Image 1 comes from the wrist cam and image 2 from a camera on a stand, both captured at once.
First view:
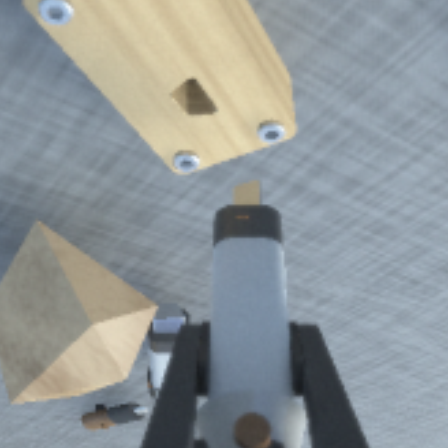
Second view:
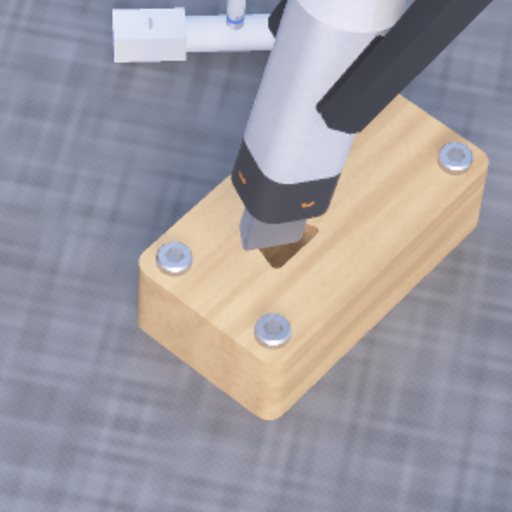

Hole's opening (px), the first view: (192, 100)
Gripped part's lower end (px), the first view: (246, 198)
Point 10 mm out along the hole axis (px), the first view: (193, 133)
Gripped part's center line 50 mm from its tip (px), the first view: (250, 386)
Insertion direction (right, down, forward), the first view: [-0.04, -0.84, 0.54]
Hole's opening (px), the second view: (284, 238)
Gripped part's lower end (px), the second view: (265, 233)
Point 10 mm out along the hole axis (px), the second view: (287, 205)
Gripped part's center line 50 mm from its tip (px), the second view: (337, 23)
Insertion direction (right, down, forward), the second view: [-0.05, 0.63, 0.77]
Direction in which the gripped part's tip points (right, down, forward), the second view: [-0.23, 0.71, 0.67]
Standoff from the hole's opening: 20.9 mm
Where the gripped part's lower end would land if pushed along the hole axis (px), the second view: (258, 303)
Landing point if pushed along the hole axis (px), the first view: (242, 128)
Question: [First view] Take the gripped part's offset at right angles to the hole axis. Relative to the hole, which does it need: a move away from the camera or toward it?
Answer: toward
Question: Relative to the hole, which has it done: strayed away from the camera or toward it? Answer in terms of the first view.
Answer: away
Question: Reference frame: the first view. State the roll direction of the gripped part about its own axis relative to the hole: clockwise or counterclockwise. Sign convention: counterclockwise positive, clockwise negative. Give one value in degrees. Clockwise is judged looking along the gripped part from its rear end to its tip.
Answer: -26
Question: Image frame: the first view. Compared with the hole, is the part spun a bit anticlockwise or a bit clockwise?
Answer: clockwise
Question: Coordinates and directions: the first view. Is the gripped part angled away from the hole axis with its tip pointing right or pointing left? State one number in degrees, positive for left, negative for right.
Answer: -2
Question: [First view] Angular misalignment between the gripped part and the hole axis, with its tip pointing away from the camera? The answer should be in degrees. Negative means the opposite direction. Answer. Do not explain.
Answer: 13
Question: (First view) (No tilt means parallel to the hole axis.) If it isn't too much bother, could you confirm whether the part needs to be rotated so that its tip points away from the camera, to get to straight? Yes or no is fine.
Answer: No
